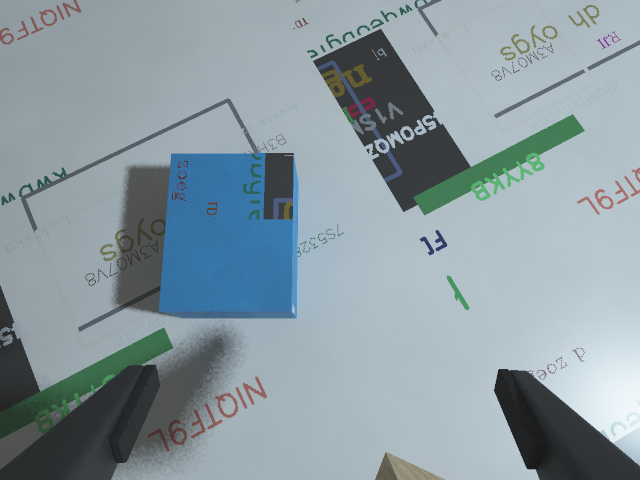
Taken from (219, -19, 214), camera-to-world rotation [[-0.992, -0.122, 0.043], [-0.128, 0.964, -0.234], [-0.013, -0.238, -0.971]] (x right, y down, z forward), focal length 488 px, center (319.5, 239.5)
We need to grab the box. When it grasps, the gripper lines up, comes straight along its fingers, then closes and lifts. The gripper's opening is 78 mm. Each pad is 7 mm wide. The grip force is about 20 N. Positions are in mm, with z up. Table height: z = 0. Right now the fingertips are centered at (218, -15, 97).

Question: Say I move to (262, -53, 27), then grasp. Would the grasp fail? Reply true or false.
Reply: false

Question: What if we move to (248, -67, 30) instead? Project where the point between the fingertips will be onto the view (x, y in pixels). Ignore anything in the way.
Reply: (267, 225)

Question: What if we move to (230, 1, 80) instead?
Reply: (274, 432)

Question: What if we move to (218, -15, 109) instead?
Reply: (326, 378)

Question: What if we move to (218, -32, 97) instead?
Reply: (334, 307)
